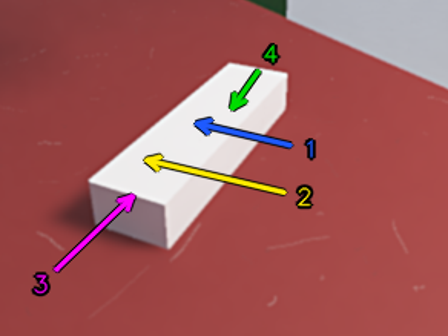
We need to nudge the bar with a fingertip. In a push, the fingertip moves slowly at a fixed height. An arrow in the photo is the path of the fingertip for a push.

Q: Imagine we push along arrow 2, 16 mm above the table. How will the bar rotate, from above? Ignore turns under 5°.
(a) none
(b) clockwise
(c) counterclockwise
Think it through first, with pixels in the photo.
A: The push goes from [284, 192] to [146, 160].
In the photo, it goes mostly left.
The center of mass is at [205, 138]. Projected to the push's height, it's at [205, 126].
The push's line passes below the center of mass.
Pushing left, below the center of mass, turns it clockwise.
Answer: b
